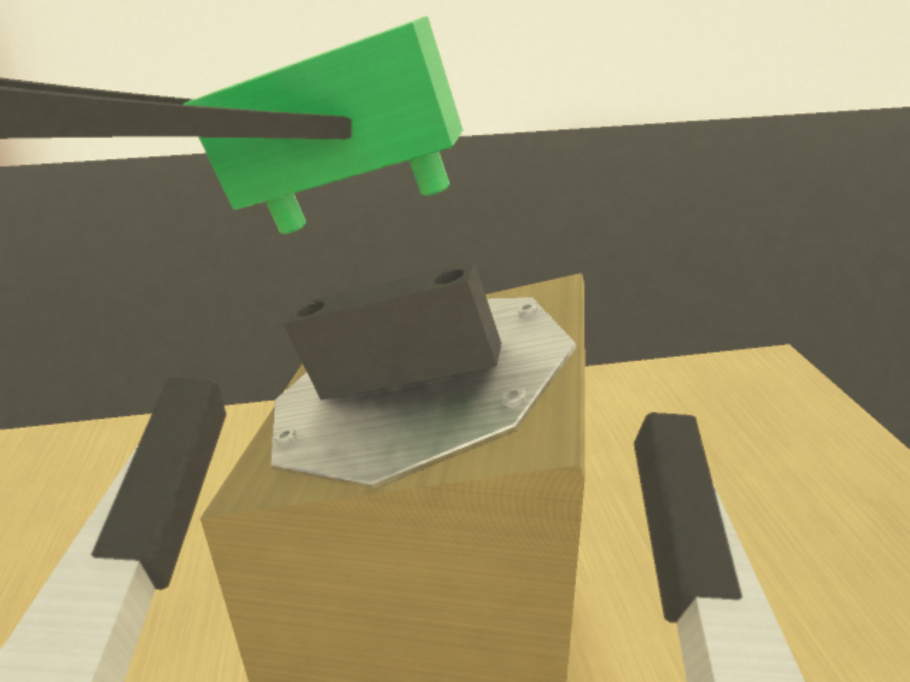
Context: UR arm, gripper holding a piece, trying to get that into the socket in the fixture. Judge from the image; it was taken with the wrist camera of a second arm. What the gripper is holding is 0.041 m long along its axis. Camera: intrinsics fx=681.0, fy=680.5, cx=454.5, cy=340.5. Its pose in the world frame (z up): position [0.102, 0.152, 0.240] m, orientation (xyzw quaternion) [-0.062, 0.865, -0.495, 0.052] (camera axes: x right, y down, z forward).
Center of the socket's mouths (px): [377, 293]
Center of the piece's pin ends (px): [362, 210]
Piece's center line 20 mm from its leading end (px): [334, 140]
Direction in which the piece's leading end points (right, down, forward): [0.31, 0.84, 0.44]
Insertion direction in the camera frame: [0.31, 0.84, 0.44]
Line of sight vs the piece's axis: 77°
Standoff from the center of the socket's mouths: 23.4 mm
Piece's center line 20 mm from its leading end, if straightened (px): [334, 140]
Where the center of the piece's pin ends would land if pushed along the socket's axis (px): [391, 284]

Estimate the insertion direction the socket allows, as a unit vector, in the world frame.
[-0.29, 0.00, -0.96]

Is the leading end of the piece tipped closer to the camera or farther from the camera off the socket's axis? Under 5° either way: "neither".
neither

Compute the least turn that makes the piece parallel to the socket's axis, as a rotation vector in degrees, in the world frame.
[0, 0, 0]

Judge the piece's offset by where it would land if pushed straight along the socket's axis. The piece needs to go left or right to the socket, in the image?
Left

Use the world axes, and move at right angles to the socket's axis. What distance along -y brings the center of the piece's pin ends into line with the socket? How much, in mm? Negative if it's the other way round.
-4.4

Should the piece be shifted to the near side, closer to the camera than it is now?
Yes

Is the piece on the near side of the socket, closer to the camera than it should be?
No

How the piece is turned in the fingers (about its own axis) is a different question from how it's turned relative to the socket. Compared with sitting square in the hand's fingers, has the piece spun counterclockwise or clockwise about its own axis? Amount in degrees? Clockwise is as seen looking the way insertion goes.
27° clockwise

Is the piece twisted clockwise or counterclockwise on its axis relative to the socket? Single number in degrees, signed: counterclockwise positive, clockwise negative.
-1
